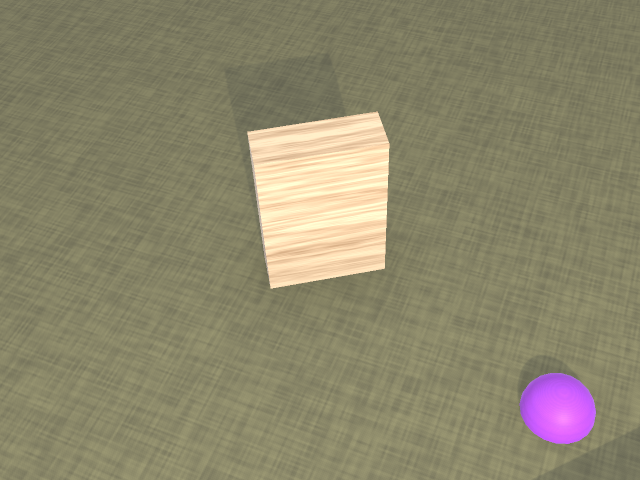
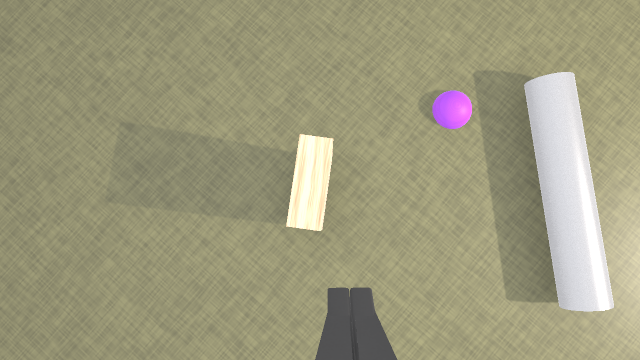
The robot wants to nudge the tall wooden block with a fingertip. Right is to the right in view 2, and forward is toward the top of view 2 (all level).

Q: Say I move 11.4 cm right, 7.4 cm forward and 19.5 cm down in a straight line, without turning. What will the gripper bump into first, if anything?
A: Nothing
